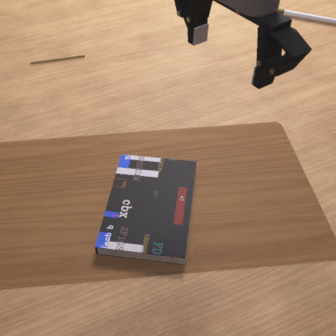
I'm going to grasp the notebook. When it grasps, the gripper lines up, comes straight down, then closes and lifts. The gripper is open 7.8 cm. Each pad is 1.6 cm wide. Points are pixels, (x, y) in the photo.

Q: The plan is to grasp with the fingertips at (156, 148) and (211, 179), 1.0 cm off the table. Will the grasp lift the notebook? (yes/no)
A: no
